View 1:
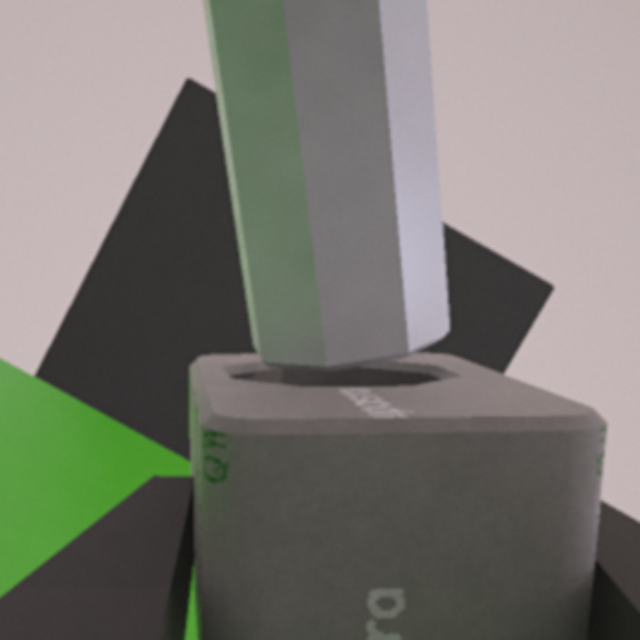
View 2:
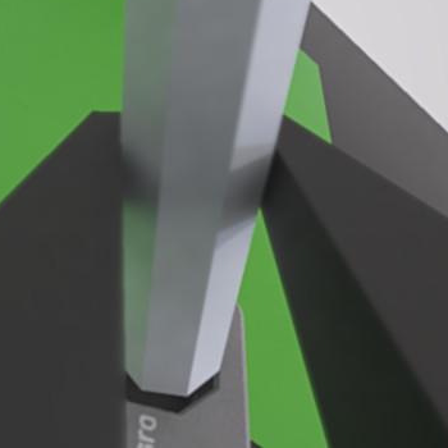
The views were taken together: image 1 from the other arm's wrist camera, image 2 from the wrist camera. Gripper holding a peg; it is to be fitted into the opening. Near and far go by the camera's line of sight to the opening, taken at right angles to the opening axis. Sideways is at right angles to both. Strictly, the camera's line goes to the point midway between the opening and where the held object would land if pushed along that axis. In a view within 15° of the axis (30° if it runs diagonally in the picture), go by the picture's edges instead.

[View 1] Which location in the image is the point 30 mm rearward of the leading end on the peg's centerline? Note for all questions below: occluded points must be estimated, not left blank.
(317, 52)
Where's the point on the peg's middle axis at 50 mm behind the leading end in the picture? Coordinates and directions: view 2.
(189, 178)
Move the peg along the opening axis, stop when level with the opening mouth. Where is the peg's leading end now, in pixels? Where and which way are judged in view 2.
(163, 353)
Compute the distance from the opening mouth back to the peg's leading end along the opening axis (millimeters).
3.0 mm
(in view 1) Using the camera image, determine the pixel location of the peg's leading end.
(349, 344)
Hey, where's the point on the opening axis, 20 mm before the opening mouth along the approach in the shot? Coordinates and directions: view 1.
(342, 185)
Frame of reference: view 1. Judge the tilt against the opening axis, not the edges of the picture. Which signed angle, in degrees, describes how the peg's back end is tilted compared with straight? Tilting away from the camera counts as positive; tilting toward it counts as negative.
-9.1°
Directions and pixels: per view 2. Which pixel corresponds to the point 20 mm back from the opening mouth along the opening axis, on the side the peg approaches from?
(182, 288)
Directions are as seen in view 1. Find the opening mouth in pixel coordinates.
(337, 371)
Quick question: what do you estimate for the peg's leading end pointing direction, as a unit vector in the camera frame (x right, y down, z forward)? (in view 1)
[0.15, 0.91, 0.38]
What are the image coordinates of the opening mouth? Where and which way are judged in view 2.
(158, 351)
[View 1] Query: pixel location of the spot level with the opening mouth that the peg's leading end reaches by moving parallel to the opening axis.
(348, 371)
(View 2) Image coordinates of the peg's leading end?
(167, 345)
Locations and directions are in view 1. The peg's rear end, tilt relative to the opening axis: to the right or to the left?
Left
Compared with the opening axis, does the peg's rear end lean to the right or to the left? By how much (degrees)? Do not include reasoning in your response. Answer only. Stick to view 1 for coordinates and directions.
Left, 7.7 degrees
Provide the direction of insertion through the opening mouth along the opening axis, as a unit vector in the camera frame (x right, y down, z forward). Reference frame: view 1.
[0.00, 0.97, 0.25]
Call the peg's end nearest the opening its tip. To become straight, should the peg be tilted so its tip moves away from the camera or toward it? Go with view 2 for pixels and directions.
It should be tilted so its tip moves toward the camera.
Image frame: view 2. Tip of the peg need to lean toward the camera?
Yes
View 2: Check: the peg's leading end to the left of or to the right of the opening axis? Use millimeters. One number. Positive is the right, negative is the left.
1.2
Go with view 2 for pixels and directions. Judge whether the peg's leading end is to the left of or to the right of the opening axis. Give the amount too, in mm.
Right, 1.2 mm
